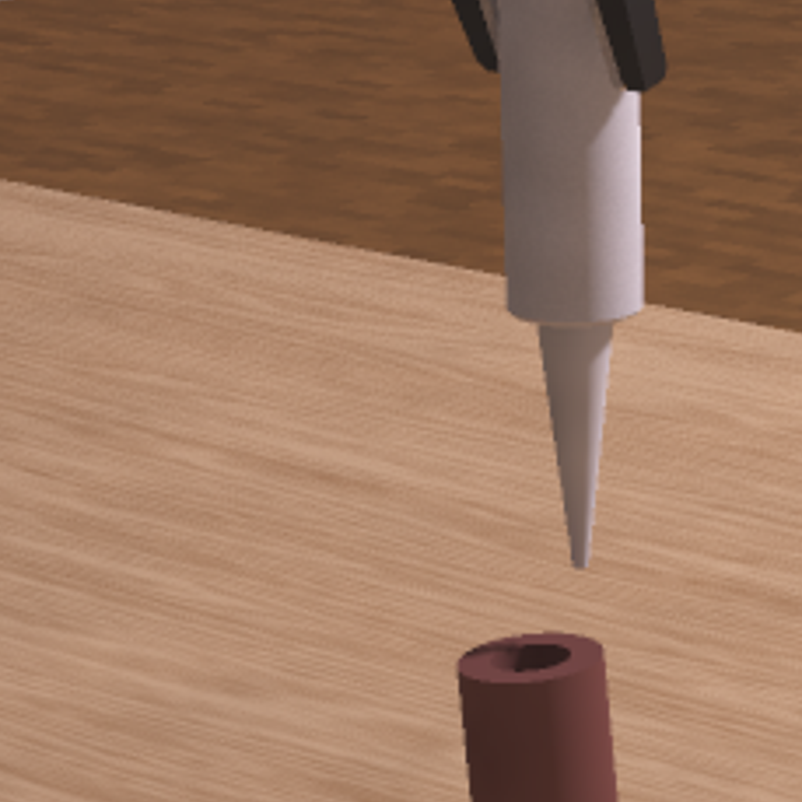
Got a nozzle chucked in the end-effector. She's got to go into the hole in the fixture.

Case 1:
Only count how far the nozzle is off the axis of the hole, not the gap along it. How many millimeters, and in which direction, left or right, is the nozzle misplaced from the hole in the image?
9 mm, right
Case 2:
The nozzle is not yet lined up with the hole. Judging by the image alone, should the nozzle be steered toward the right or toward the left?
Toward the left
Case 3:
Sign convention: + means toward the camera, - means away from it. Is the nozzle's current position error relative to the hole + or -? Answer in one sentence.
The error is -.
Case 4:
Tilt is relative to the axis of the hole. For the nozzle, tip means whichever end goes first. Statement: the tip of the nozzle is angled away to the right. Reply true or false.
false
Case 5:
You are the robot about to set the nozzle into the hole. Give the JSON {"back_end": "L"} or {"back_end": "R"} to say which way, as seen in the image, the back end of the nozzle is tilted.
{"back_end": "R"}
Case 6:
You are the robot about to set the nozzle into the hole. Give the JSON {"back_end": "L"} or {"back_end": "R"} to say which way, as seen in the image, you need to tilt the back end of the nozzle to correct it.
{"back_end": "L"}
